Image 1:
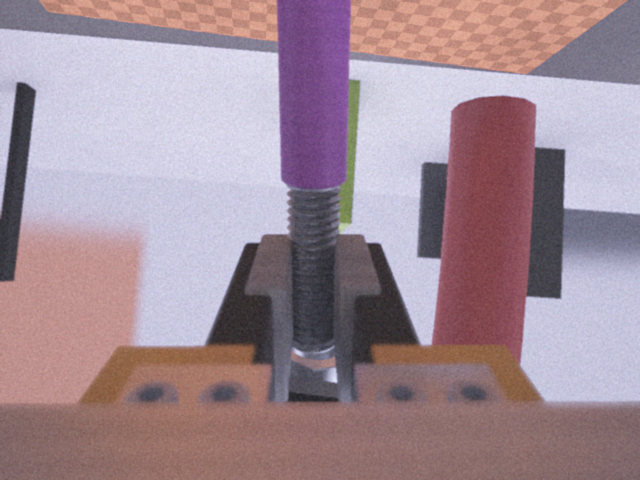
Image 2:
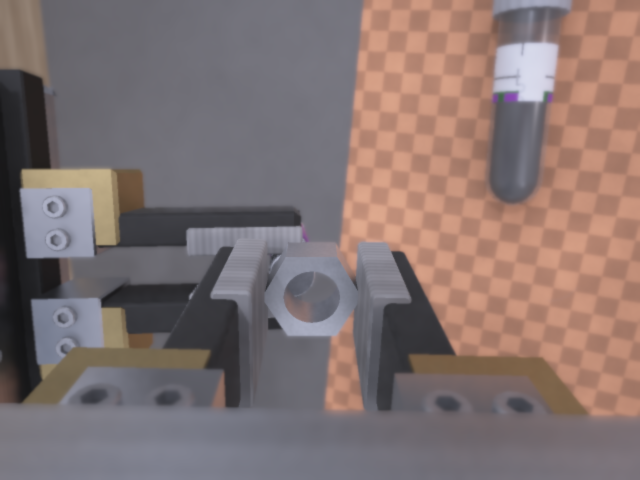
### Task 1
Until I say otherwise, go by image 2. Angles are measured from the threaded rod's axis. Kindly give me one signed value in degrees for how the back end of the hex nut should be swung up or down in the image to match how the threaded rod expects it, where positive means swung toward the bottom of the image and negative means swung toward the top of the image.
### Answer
-10°
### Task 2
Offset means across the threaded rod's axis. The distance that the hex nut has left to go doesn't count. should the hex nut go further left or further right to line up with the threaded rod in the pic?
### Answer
further left
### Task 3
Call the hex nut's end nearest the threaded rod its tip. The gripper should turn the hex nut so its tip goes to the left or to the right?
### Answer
So the tip goes to the left.
